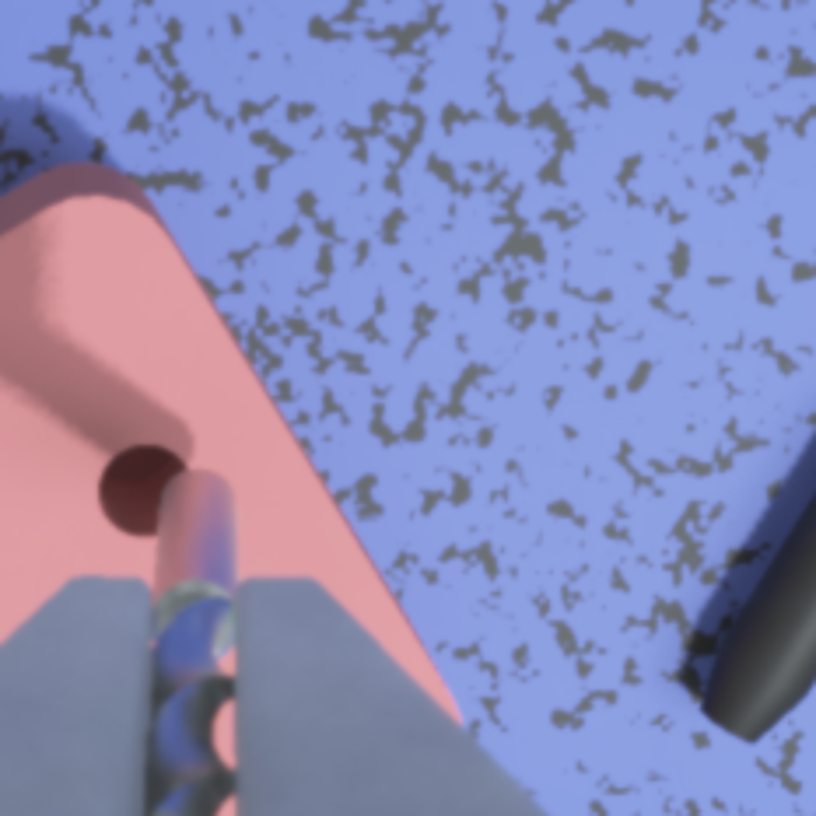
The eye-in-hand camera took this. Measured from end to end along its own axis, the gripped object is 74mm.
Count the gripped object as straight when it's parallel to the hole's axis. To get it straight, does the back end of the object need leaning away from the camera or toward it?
Away from the camera
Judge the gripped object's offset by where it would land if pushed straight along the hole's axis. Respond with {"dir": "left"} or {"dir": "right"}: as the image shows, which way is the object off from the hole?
{"dir": "right"}
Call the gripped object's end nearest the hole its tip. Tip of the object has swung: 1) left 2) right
2
